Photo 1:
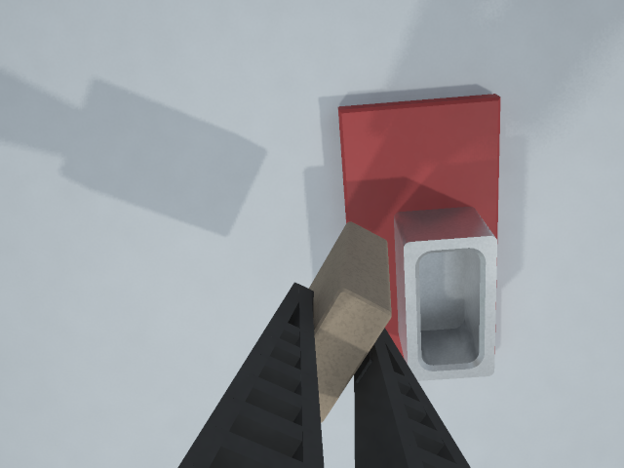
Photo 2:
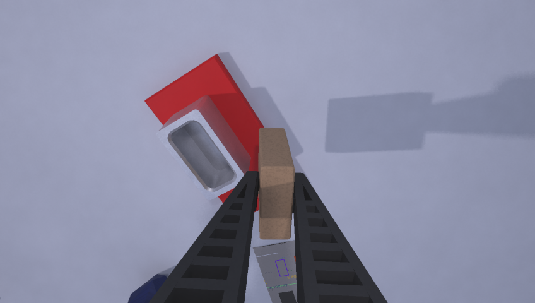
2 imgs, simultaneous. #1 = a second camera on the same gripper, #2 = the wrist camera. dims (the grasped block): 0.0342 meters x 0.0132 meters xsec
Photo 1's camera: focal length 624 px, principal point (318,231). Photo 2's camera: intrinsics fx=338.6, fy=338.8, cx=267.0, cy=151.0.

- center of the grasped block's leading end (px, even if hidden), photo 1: (340,278)
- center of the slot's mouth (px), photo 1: (450,312)
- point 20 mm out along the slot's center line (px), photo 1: (464,346)
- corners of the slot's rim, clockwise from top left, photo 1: (419,255), (481,251), (480,364), (422,368)
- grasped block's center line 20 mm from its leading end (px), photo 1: (336,309)
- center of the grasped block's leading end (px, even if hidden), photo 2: (271,158)
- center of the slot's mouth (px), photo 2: (202,157)
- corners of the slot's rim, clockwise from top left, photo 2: (167,136), (194,119), (236,177), (210,191)
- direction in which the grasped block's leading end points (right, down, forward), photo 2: [-0.04, -0.40, 0.91]
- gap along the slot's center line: 5.4 mm
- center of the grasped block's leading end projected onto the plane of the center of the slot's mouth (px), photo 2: (271,154)
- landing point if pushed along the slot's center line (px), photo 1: (339,270)
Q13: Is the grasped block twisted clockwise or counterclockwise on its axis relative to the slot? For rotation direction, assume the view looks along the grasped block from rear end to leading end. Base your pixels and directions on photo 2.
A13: clockwise
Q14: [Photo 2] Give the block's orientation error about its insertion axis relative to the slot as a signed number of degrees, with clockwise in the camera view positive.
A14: 32.3°
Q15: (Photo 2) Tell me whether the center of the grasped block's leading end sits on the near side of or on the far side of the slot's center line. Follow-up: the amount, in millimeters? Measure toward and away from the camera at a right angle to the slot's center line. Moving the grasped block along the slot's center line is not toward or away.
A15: 12.8 mm to the near side
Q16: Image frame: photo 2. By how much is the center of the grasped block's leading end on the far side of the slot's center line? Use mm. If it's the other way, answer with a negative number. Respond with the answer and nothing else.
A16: -12.8
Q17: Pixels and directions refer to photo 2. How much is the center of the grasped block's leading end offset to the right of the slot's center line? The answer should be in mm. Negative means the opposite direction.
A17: 34.8
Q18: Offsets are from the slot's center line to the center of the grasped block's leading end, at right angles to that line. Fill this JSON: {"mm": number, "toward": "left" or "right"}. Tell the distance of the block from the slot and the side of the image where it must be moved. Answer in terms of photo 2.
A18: {"mm": 34.8, "toward": "left"}
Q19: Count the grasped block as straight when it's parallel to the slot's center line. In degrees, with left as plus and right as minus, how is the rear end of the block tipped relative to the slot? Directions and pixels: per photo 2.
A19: -3.8°
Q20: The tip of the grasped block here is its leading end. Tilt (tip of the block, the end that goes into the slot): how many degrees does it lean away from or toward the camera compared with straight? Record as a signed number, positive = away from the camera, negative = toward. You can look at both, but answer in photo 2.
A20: 2.5°
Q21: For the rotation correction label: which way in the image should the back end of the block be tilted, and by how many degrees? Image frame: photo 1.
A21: Right, 4.2°
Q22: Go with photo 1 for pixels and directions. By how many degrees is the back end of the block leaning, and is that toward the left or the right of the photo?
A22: 4.2°, toward the left.
